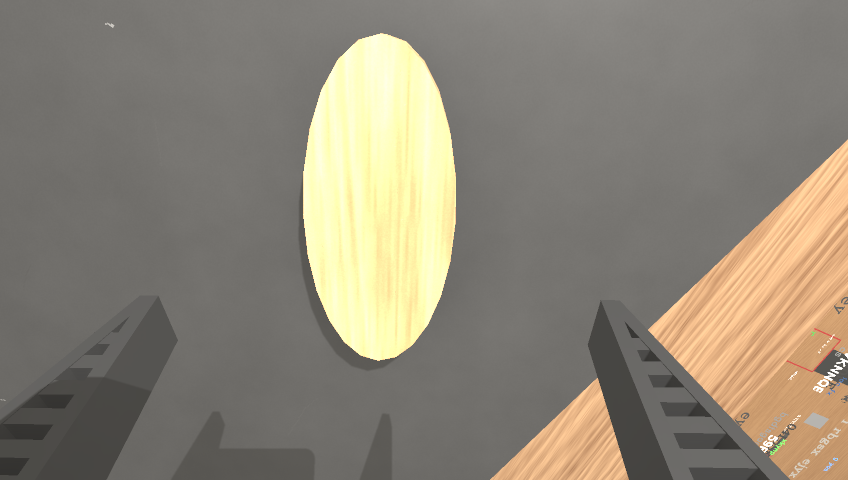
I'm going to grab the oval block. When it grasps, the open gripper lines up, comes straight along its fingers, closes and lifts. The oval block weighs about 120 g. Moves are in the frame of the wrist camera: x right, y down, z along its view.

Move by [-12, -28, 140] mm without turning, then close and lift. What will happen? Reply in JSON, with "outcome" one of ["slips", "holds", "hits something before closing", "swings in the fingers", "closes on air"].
{"outcome": "holds"}

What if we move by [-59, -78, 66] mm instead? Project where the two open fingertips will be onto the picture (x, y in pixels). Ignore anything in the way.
[92, 55] and [348, 56]

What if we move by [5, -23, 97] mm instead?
[307, 222] and [524, 224]

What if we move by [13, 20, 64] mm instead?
[306, 348] and [567, 351]

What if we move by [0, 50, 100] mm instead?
[295, 404] and [508, 407]
